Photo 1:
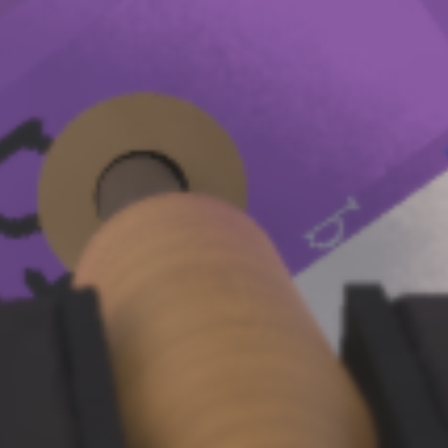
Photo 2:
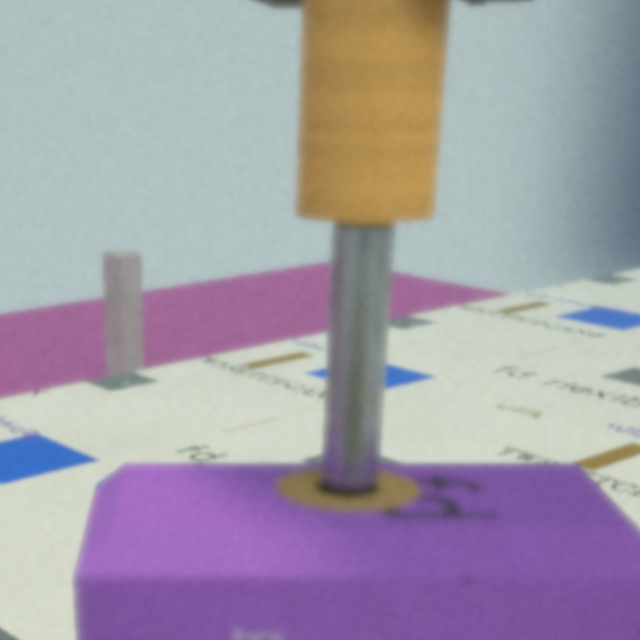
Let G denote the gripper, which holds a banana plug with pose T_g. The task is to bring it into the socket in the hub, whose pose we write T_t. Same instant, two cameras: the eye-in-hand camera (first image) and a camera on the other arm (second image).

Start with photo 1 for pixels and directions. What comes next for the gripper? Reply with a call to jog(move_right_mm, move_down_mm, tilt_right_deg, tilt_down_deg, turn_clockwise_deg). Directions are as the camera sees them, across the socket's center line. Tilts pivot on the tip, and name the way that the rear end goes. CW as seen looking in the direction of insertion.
jog(0.2, 0.1, 0, 0, 0)
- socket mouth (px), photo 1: (142, 195)
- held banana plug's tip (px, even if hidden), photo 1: (137, 194)
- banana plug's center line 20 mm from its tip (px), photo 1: (184, 310)
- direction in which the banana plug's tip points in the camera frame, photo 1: [0.01, -0.27, 0.96]
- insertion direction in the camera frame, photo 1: [0.01, -0.27, 0.96]
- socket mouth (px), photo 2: (347, 488)
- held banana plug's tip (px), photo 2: (349, 486)
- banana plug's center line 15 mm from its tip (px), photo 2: (361, 264)
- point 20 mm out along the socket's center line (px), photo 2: (363, 183)
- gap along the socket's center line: 0.01 cm
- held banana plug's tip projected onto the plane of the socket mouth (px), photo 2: (349, 488)
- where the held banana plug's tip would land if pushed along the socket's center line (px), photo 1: (137, 194)
